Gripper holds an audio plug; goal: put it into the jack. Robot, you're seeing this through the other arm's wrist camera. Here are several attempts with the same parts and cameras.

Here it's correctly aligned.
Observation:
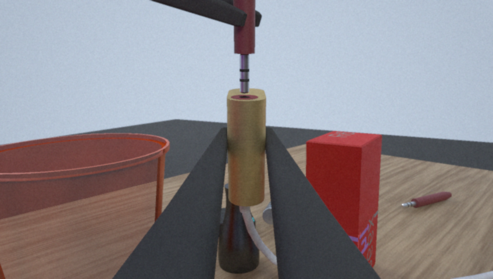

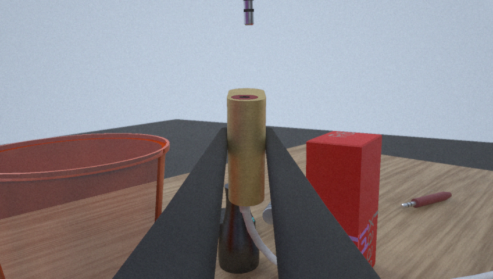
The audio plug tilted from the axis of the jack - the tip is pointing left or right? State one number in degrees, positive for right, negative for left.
2

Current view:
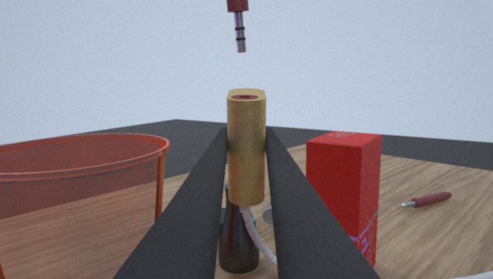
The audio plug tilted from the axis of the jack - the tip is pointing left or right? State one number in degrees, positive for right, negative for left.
5

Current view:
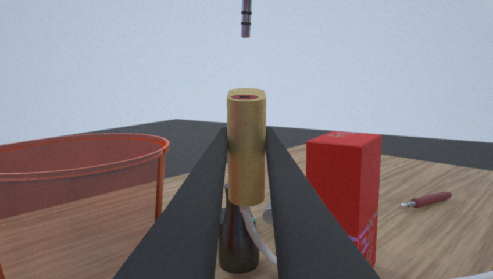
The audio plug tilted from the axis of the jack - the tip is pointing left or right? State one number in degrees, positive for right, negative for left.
-3

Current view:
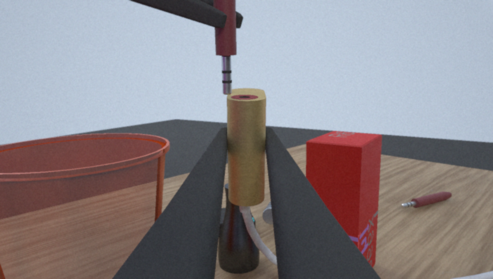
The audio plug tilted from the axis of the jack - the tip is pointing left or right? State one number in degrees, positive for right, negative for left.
1

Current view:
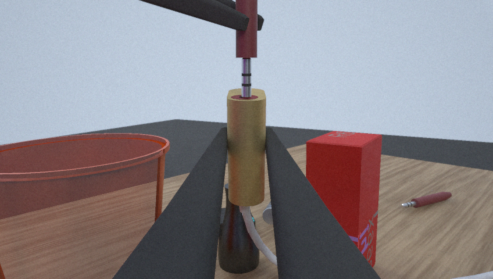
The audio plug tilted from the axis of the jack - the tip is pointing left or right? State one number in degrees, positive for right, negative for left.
0

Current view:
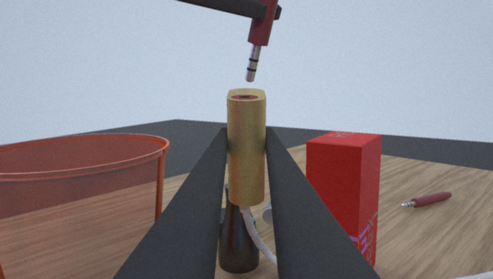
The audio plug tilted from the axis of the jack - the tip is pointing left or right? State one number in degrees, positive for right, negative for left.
-12

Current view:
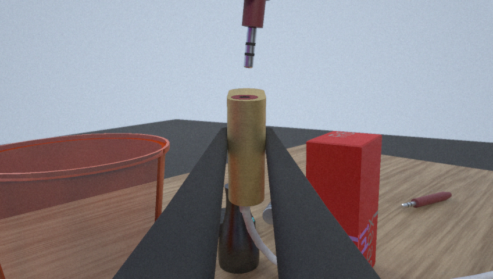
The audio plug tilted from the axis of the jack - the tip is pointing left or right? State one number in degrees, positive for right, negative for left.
-6
